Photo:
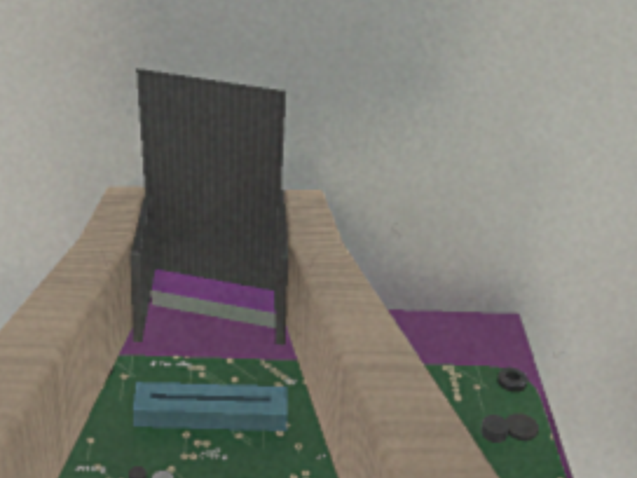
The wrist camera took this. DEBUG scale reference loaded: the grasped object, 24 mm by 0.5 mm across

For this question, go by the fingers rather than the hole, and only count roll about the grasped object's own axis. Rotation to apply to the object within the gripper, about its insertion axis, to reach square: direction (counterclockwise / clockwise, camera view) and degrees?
counterclockwise, 13°

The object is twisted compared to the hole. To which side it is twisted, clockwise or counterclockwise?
Clockwise

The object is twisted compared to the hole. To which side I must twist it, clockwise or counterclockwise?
Counterclockwise

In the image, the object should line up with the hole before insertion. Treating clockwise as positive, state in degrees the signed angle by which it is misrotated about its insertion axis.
+13°

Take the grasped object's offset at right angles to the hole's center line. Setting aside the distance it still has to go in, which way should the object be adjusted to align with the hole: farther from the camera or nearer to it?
Farther

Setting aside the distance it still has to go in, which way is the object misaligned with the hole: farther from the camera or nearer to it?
Nearer

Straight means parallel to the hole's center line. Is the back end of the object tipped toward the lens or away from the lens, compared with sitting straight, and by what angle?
Toward the lens, 10°

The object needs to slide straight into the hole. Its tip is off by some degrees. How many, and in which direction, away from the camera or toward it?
10 degrees, away from the camera.
